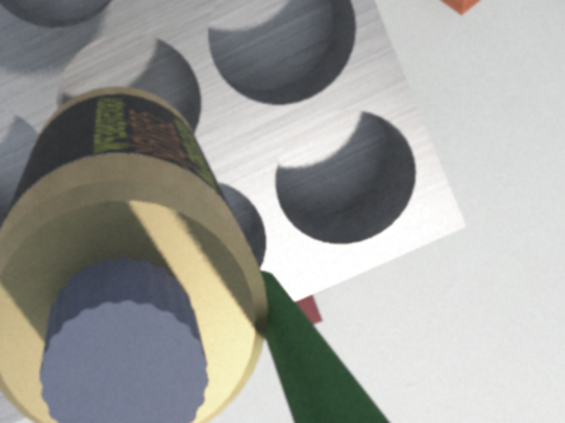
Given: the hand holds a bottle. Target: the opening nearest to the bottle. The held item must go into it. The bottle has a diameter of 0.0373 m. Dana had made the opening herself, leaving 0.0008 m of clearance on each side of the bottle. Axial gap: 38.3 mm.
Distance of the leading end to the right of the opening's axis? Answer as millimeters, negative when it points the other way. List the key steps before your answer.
Leading end at [116, 168], opening at [129, 105]
Gap along the axis ≈ 38.3 mm
Pushed straight in, it lands at [116, 127]
Its miss has a component of 12.6 px to the left
Scale that way ≈ 3.73 px/mm
Offset = 12.6 / 3.73 = 3.4 mm
=> -3.4

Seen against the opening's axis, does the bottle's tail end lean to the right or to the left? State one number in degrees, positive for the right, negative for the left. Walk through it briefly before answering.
Leading end at [116, 168]
50 mm back along its center line: [119, 255]
If it were straight, that would be at [116, 261]
The difference has a component of 3.3 px to the right
At about 6.43 px/mm, that's 3.3 / 6.43 = 0.5 mm
Its tail end leans asin(0.5 / 50) = 1° that way, so its leading end points to the left
=> 1

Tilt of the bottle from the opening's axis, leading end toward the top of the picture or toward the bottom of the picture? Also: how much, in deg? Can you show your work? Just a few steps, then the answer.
Leading end at [116, 168]
50 mm back along its center line: [119, 255]
If it were straight, that would be at [116, 261]
The difference has a component of 5.7 px toward the top of the picture
At about 6.0 px/mm, that's 5.7 / 6.0 = 1.0 mm
Its tail end leans asin(1.0 / 50) = 1° that way, so its leading end points toward the bottom of the picture
=> 1 deg down

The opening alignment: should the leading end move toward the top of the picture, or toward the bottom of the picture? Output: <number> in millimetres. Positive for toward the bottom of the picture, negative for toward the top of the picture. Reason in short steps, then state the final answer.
Leading end at [116, 168], opening at [129, 105]
Gap along the axis ≈ 38.3 mm
Pushed straight in, it lands at [116, 127]
Its miss has a component of 22.3 px toward the bottom of the picture
Scale that way ≈ 3.63 px/mm
Offset = 22.3 / 3.63 = 6.1 mm
=> -6.1

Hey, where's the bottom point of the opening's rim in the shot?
[128, 174]
